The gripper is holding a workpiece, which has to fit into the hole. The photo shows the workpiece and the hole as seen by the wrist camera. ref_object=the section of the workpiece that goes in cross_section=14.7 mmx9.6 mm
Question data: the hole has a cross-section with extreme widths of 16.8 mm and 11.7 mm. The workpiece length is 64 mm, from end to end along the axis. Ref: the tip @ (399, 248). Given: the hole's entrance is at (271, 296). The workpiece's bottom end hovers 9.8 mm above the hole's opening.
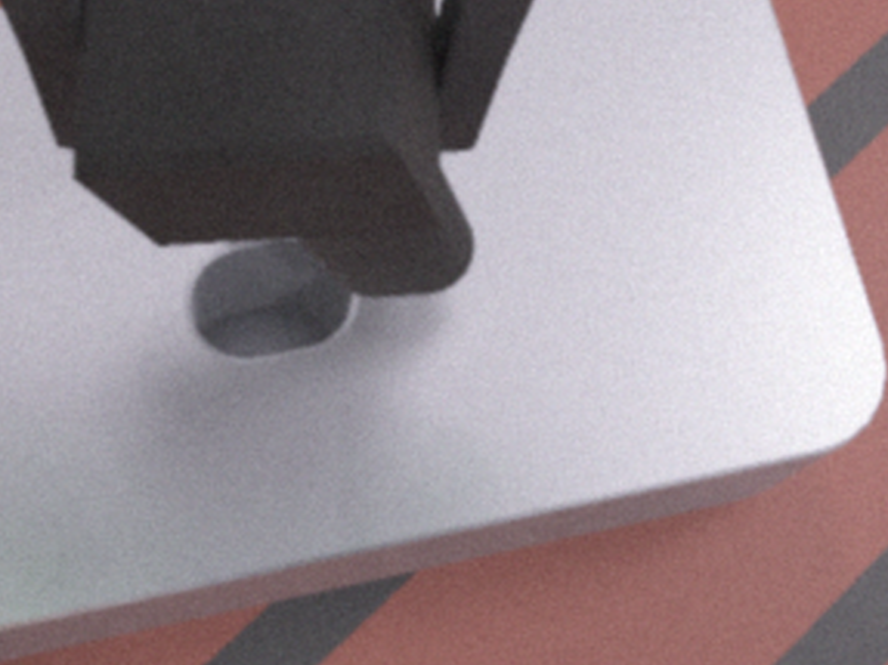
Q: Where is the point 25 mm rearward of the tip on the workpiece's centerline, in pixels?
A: (350, 177)
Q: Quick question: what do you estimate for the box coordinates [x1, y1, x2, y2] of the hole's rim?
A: [190, 238, 352, 356]
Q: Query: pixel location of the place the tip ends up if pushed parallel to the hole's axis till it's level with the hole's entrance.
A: (391, 277)
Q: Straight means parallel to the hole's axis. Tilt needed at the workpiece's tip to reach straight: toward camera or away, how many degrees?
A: Toward, 6°
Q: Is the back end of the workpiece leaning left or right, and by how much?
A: Left, 14°
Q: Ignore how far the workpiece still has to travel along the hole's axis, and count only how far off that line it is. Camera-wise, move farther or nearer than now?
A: Nearer
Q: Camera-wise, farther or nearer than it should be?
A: Farther
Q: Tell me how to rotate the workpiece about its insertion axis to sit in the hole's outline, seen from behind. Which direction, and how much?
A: Counterclockwise, 12 degrees
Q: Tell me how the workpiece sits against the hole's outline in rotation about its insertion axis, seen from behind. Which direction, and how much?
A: Clockwise, 12 degrees
